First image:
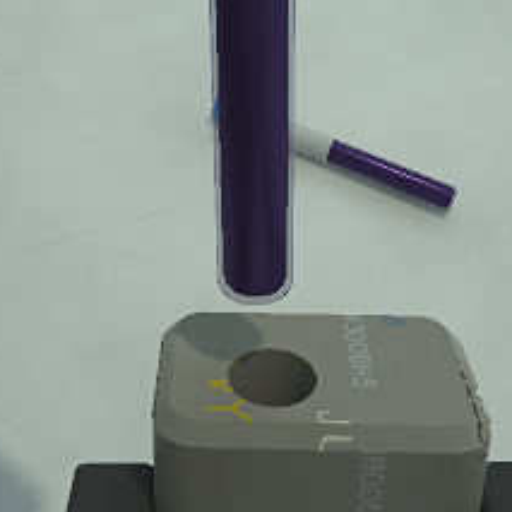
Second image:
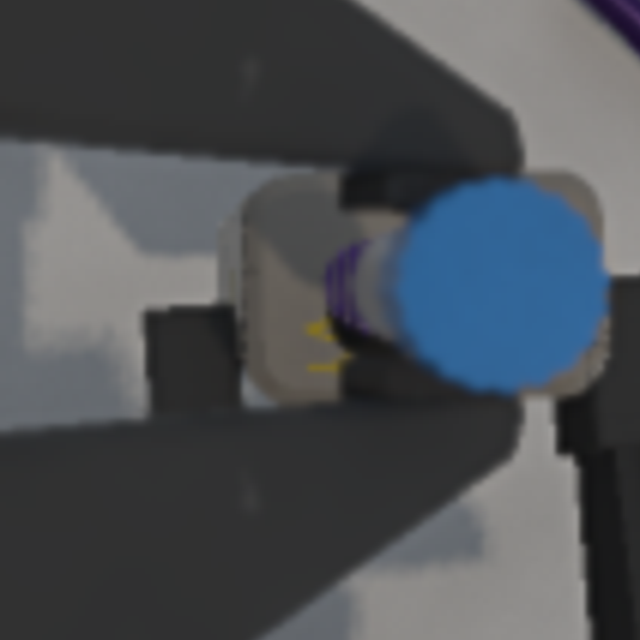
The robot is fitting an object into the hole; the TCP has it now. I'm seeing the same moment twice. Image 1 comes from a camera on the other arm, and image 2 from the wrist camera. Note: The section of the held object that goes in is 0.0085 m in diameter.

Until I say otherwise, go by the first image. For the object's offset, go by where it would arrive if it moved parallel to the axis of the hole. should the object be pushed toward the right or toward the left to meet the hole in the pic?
toward the right

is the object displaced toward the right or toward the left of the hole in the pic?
toward the left

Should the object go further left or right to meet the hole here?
right

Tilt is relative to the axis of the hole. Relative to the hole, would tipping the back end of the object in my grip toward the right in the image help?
Yes

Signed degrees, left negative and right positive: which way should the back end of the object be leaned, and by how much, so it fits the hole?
+2°

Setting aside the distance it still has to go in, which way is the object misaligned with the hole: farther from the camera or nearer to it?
Farther

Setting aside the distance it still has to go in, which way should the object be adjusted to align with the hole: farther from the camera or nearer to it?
Nearer
